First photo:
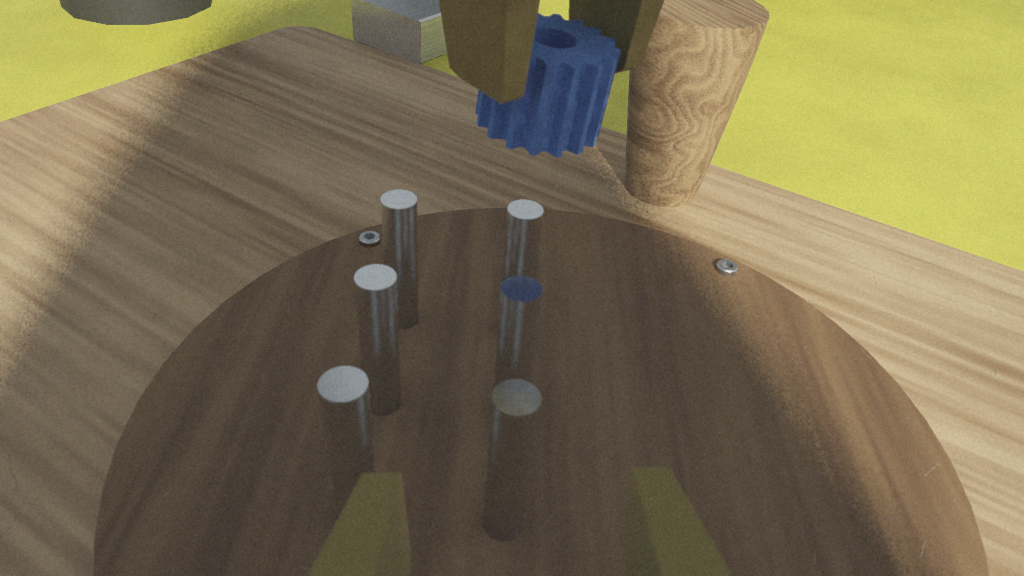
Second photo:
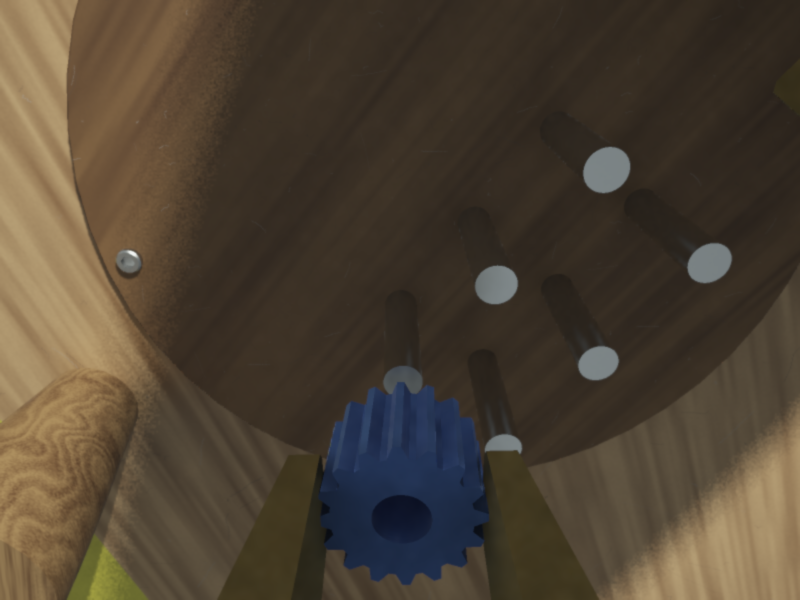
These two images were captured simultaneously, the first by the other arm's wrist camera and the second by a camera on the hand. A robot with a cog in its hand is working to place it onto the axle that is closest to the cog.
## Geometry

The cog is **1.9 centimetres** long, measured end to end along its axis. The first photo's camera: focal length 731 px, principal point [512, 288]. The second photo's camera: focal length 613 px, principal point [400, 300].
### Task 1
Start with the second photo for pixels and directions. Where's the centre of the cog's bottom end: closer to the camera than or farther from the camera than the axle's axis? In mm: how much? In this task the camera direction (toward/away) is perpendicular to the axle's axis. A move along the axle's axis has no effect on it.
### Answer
Closer, 1 mm

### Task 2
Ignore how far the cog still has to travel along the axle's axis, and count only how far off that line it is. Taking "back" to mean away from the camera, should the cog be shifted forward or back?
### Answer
back

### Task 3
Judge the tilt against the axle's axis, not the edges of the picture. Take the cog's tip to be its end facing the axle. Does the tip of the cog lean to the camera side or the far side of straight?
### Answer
It leans to the far side, by 5°.

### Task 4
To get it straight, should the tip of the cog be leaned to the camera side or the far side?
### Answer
Lean it 5° to the camera side.

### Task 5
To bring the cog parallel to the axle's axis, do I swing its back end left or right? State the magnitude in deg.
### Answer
Right, 2 degrees

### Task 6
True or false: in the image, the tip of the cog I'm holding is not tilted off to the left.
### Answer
True
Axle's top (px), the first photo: [525, 209]
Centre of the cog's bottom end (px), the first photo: [537, 123]
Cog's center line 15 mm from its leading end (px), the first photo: [550, 58]
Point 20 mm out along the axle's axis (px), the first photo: [532, 132]
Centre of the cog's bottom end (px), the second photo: [404, 446]
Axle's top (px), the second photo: [403, 382]
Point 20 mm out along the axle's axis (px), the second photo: [404, 442]
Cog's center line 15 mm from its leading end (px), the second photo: [402, 501]
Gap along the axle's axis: 23 mm
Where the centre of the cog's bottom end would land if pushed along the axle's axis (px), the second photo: [403, 377]
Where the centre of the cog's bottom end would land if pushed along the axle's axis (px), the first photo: [528, 211]

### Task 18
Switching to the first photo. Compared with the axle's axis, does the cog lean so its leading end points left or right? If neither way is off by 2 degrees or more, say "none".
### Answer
Left

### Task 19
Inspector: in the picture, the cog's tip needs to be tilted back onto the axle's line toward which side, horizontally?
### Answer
Right

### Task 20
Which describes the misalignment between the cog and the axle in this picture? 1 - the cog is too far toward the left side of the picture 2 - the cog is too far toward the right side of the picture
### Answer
2
